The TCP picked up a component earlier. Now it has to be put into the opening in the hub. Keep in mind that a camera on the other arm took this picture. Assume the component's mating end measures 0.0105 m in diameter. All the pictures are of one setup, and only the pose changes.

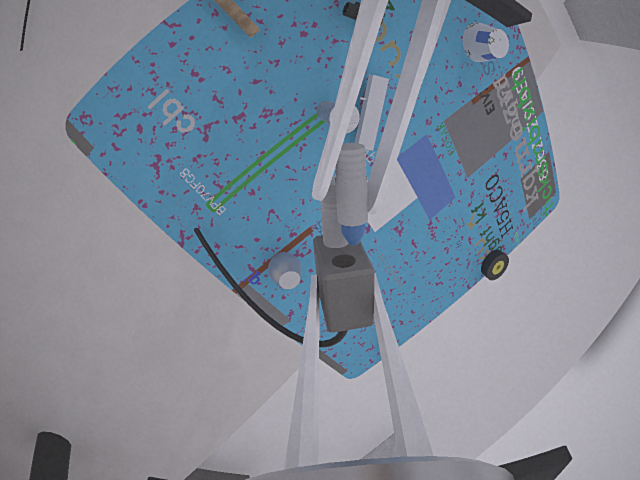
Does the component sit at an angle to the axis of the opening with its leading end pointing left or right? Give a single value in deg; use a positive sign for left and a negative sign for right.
0
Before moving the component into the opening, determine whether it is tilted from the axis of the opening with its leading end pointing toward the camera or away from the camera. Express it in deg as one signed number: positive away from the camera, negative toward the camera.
0
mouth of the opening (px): (343,260)

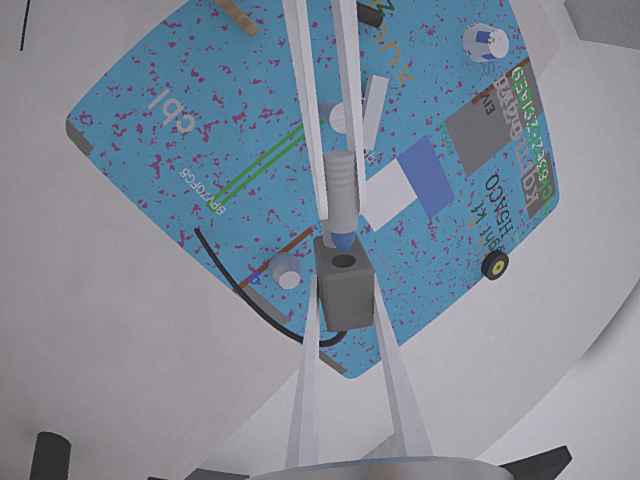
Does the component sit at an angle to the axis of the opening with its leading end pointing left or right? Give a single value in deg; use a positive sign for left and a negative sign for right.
0
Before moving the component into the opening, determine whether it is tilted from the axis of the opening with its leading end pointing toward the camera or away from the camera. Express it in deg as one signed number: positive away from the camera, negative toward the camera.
0
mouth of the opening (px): (343,260)
